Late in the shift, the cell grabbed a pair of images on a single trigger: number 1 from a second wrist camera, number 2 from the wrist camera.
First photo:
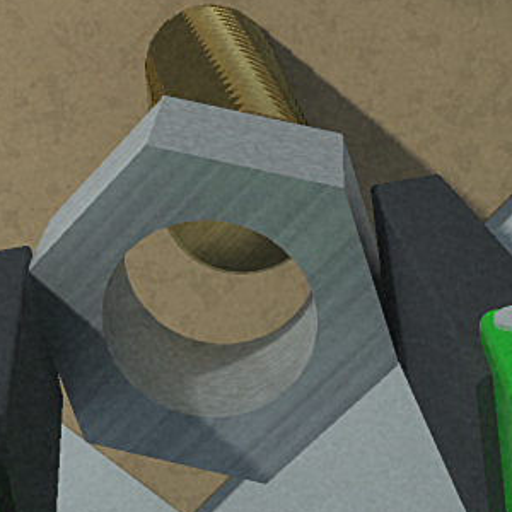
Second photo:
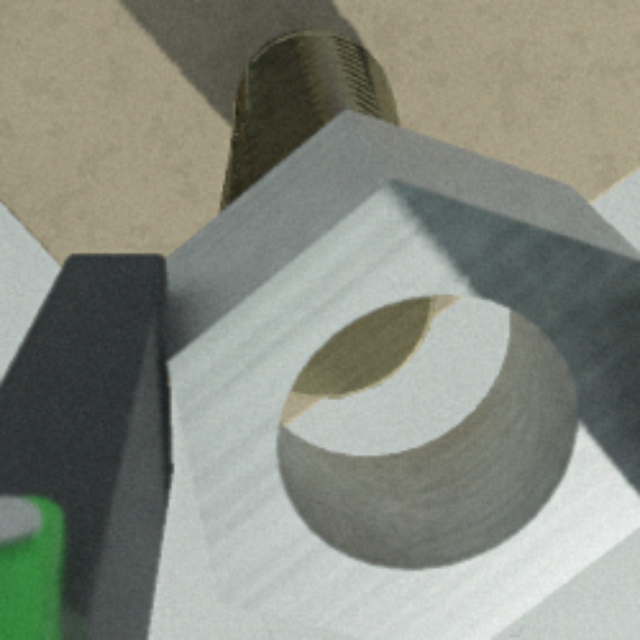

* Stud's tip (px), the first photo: (245, 197)
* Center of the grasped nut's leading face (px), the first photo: (220, 255)
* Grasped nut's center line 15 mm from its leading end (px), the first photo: (211, 302)
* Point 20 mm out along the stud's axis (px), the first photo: (259, 249)
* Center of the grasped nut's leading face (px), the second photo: (379, 336)
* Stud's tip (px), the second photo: (324, 299)
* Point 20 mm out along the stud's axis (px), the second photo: (328, 383)
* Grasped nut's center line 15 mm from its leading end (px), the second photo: (414, 408)
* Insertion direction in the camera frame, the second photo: [0.00, -0.38, 0.93]
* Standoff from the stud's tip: 14 mm
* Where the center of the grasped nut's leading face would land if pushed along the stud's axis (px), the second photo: (372, 280)
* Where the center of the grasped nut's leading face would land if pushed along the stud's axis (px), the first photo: (212, 218)
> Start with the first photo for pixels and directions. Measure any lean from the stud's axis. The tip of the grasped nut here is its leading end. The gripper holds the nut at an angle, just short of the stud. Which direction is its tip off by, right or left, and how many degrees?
Right, 8 degrees
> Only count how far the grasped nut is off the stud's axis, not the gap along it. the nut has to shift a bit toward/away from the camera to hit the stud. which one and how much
toward, 2 mm
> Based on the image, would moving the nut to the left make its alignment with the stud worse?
Yes
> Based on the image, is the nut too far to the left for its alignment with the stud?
Yes
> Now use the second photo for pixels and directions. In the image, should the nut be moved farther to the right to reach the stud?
No
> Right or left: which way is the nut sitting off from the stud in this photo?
right
